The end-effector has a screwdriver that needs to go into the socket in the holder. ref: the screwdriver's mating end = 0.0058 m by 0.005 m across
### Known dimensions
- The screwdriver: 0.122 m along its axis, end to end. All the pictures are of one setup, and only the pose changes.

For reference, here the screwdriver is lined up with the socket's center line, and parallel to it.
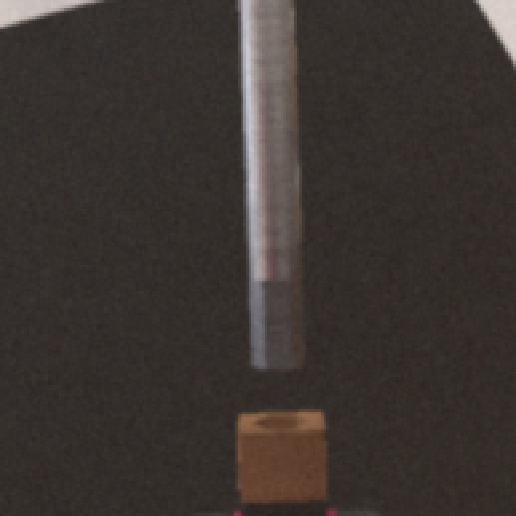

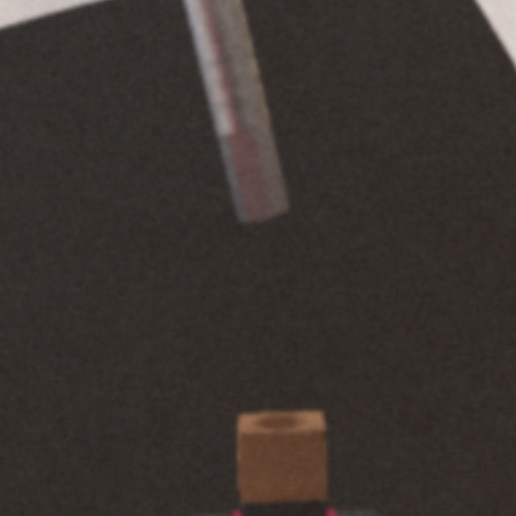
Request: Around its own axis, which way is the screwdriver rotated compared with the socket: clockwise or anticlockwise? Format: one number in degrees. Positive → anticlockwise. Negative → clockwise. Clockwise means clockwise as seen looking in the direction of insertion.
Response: -9
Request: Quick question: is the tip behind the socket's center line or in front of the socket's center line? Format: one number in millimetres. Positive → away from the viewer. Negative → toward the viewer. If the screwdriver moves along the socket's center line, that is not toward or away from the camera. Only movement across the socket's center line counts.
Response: +0.9
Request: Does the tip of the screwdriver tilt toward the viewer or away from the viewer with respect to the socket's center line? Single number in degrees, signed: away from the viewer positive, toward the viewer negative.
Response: +8
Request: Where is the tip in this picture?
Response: (264, 217)
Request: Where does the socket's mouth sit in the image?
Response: (280, 422)
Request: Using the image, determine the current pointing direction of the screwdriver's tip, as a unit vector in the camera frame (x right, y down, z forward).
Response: [0.22, 0.91, 0.35]

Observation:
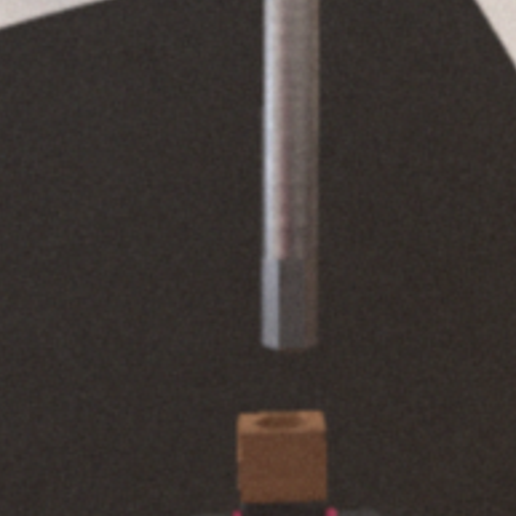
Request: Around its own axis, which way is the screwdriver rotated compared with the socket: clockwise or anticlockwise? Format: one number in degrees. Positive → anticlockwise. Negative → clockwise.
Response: +1
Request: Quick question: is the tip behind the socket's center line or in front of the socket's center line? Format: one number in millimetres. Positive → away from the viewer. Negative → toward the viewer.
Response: -0.4
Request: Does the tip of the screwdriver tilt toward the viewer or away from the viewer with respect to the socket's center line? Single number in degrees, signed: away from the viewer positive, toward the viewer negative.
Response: +1
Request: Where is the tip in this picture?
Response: (290, 347)
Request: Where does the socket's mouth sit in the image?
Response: (280, 422)
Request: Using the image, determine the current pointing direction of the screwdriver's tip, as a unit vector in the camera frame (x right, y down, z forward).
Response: [0.00, 0.97, 0.23]

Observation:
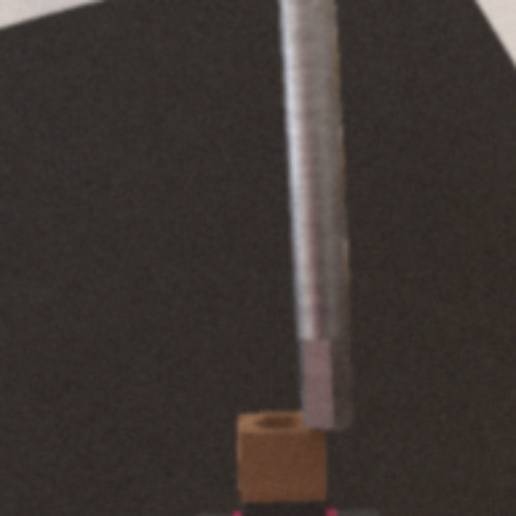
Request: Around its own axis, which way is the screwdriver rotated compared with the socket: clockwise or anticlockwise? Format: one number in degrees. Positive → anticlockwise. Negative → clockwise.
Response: -21
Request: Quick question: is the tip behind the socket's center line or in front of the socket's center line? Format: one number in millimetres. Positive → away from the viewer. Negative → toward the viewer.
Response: -3.1
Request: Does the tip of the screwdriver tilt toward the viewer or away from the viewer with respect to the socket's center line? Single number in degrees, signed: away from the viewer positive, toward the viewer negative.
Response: -1
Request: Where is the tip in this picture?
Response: (327, 426)
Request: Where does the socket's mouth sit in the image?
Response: (280, 422)
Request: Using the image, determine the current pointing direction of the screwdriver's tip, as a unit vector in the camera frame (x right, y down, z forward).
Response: [0.05, 0.98, 0.19]

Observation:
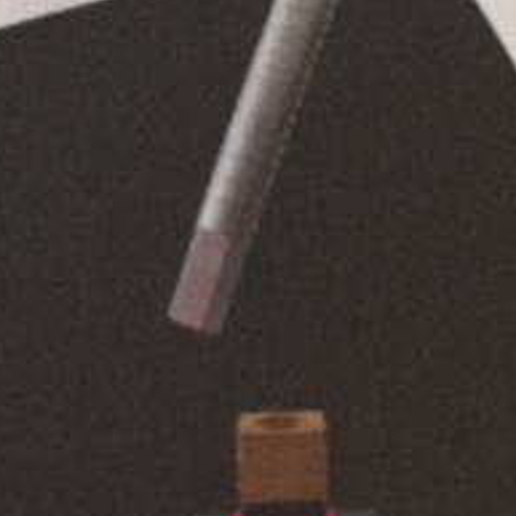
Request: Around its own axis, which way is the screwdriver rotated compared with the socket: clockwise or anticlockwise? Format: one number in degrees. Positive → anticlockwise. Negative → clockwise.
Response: -13
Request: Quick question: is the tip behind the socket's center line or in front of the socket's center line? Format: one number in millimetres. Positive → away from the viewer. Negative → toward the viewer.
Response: -7.4
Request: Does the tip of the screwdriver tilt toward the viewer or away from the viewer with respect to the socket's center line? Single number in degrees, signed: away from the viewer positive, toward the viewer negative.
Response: +1
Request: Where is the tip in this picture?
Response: (192, 326)
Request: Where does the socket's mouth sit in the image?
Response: (280, 422)
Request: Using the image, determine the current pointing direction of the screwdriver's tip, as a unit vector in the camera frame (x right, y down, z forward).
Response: [-0.33, 0.92, 0.20]

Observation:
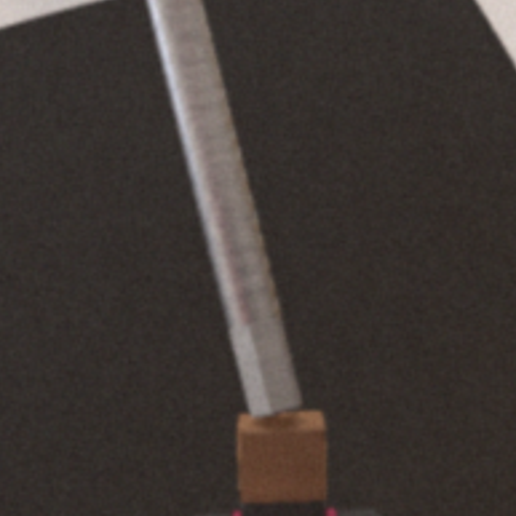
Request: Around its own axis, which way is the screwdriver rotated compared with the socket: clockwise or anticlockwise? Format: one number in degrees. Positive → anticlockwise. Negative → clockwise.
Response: +18
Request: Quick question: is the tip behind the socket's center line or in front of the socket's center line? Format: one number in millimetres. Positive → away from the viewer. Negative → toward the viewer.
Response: -4.6
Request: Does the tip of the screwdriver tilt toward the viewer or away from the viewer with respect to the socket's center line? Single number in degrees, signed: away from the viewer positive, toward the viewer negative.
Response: -8
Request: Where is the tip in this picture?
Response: (277, 412)
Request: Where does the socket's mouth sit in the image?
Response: (280, 422)
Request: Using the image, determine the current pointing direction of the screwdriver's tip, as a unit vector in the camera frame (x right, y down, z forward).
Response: [0.24, 0.97, 0.07]

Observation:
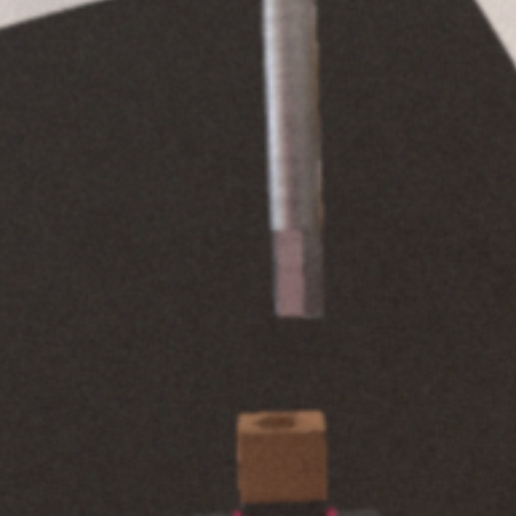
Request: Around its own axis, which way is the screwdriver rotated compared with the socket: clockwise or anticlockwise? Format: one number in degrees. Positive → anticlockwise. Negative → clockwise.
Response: -21
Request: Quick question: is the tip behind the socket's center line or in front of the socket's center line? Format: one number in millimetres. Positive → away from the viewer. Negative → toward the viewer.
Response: +3.2
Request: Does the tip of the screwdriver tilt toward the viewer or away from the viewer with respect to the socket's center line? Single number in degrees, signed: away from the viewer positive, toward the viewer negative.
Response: 0
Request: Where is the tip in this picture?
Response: (299, 316)
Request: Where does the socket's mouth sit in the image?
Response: (280, 422)
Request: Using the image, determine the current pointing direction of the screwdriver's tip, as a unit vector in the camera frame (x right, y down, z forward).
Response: [0.03, 0.98, 0.21]

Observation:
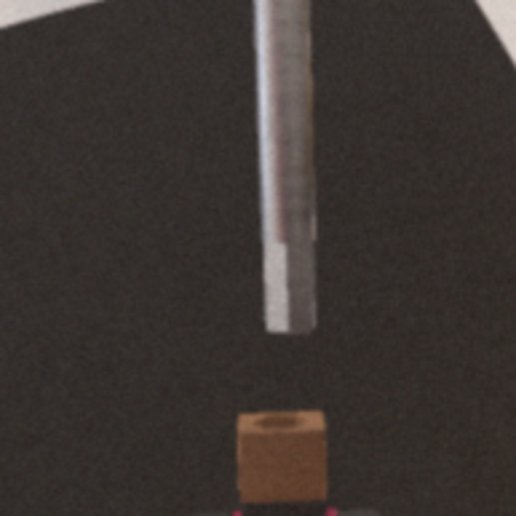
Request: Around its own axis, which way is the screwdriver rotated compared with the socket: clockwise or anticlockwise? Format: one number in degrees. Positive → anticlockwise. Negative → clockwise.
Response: +21
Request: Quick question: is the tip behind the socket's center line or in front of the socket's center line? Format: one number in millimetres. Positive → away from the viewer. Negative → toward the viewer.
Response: +0.3
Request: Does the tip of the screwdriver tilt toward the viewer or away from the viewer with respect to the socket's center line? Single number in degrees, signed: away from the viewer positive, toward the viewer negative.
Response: +2
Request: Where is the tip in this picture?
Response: (291, 330)
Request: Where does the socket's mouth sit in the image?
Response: (280, 422)
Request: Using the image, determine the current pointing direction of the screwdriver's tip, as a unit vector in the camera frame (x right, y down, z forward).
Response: [0.03, 0.97, 0.24]
